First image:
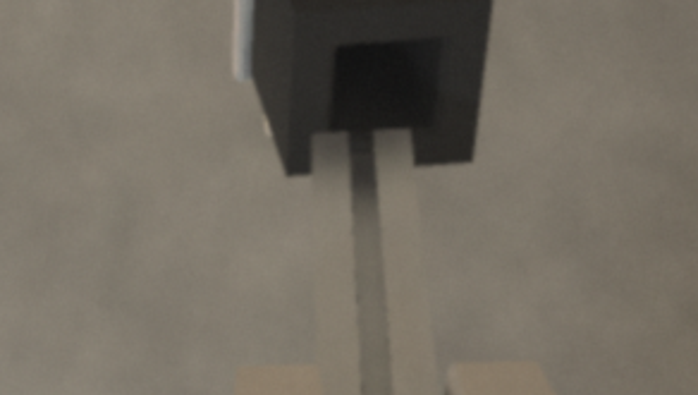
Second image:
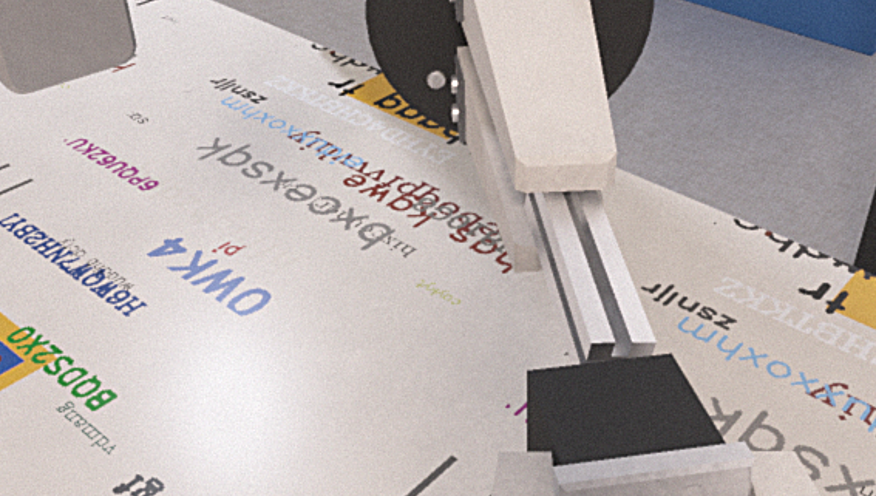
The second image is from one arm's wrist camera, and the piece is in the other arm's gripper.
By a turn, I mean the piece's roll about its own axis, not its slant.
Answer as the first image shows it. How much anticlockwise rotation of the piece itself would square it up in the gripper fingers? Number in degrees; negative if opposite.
-7
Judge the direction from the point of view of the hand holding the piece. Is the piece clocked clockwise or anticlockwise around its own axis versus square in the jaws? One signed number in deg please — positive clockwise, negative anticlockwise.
-7
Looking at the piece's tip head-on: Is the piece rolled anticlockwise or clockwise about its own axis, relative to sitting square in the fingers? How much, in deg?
Clockwise, 7°
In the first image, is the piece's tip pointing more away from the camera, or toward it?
Away
